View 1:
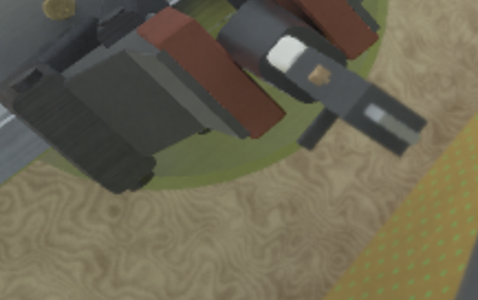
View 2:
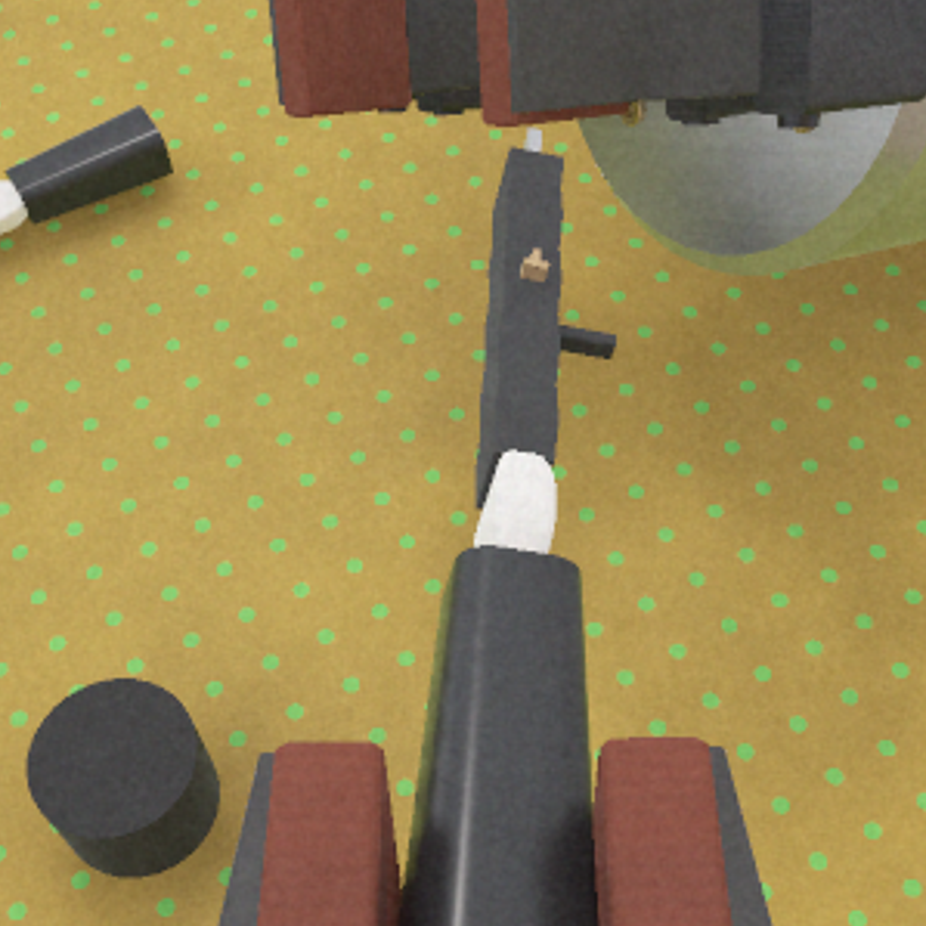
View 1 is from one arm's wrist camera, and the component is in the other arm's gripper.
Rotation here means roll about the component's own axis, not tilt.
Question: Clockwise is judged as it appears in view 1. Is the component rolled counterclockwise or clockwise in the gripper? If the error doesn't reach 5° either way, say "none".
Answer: counterclockwise

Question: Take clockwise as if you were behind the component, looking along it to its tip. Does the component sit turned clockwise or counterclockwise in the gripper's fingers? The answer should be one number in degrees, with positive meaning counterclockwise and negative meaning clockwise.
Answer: -12

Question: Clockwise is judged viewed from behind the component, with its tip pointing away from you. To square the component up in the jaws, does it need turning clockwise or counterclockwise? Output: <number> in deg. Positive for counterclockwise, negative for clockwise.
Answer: 12

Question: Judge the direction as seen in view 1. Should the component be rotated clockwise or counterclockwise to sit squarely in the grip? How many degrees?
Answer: clockwise, 12°
